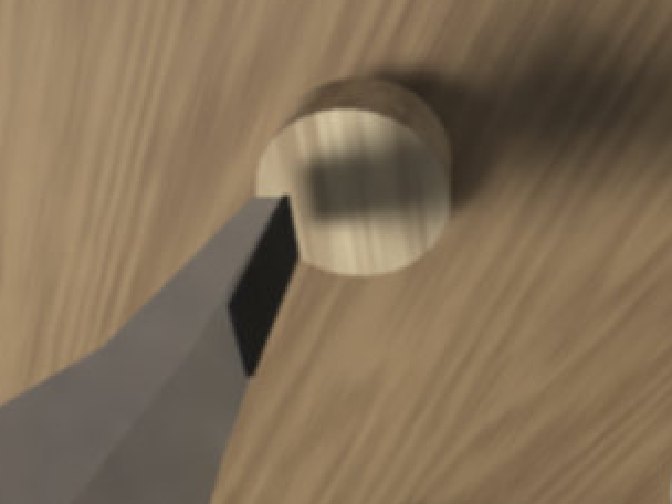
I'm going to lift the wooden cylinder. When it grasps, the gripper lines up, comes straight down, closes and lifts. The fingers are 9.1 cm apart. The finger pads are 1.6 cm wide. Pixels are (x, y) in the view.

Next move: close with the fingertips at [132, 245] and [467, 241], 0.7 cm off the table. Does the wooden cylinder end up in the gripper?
No
